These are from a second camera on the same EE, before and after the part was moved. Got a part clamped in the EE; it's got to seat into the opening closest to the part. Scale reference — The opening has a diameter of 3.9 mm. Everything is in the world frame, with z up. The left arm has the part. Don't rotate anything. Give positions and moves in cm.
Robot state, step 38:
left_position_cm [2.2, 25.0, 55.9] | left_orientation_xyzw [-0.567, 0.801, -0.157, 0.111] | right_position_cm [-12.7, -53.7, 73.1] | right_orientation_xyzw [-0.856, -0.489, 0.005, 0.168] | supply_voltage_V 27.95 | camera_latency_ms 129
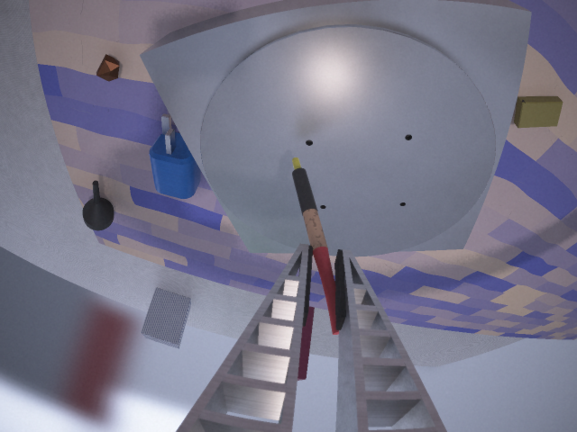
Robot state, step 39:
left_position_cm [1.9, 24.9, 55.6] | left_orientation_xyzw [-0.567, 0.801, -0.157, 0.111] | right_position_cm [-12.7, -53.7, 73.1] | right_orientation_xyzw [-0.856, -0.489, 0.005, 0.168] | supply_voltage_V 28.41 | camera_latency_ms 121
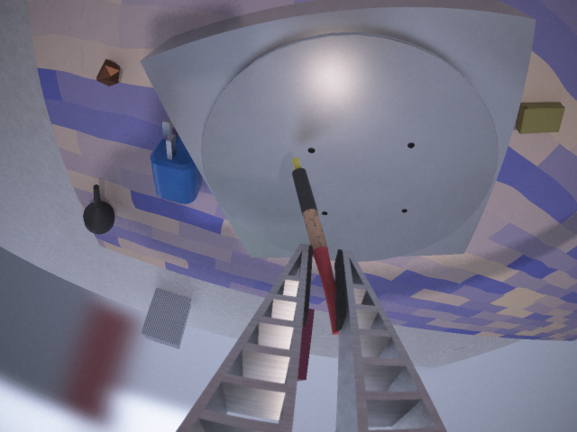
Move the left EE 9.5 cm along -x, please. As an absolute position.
[-7.6, 24.9, 55.6]
